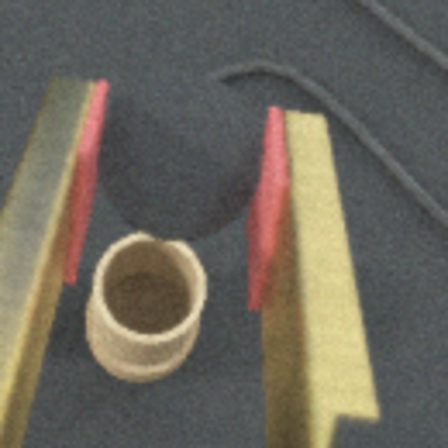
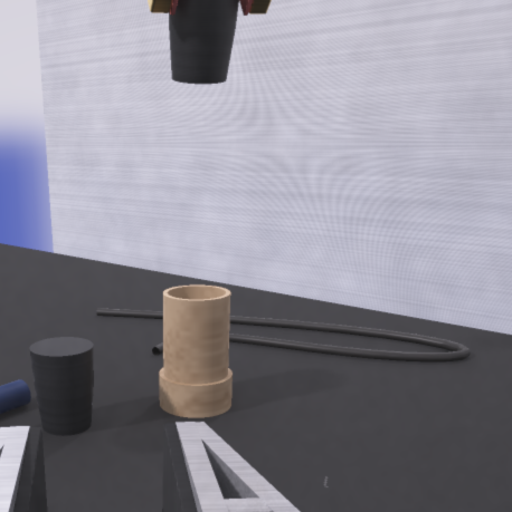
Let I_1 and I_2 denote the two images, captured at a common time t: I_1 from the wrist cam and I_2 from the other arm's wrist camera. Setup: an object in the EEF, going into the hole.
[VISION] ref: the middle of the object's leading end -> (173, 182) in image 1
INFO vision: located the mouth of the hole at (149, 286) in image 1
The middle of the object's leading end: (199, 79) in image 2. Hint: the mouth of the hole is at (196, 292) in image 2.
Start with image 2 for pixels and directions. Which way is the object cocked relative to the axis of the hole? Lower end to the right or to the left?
Left
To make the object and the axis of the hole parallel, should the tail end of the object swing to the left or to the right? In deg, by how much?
3 degrees left
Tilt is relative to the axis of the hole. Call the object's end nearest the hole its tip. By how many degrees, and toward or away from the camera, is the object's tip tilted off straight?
12 degrees, away from the camera.
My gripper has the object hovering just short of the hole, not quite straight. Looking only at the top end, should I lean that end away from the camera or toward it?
Away from the camera.
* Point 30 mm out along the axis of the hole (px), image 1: (156, 256)
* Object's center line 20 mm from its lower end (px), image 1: (177, 168)
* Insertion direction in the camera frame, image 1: [-0.07, 0.39, 0.92]
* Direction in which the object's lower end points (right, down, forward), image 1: [-0.03, 0.20, 0.98]
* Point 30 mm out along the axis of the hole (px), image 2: (197, 222)
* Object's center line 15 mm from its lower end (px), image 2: (201, 36)
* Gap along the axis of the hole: 85 mm
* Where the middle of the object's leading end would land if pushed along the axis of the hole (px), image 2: (196, 292)
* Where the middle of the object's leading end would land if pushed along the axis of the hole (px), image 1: (150, 286)
